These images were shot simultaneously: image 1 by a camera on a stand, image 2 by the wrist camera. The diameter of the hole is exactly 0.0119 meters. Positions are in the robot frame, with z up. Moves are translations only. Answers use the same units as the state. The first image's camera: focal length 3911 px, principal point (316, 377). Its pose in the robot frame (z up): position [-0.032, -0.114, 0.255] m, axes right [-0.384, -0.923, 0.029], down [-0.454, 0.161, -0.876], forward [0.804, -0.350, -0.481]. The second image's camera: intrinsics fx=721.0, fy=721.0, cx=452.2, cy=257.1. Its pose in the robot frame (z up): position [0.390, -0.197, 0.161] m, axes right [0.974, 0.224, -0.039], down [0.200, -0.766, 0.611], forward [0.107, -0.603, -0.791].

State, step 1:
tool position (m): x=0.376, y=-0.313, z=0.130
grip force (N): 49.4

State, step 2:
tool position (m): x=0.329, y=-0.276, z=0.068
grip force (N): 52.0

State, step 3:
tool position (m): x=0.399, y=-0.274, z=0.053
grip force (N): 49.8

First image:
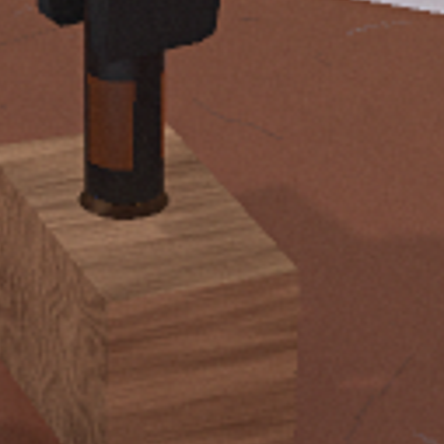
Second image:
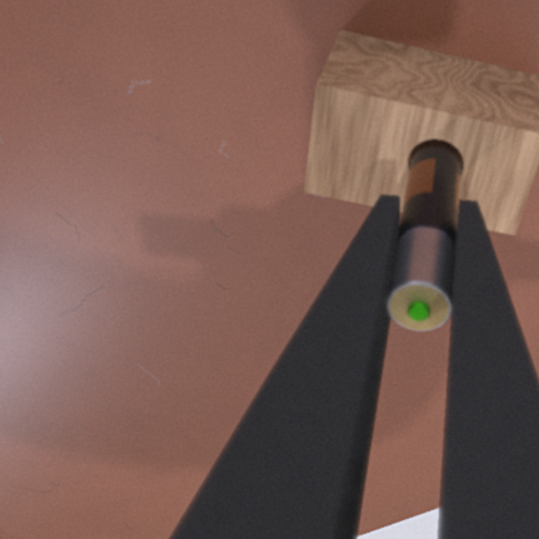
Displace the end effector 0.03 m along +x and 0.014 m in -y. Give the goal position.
x=0.429, y=-0.288, z=0.053

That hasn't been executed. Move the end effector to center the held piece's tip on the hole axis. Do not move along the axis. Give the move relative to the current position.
x=0.000, y=0.000, z=0.000
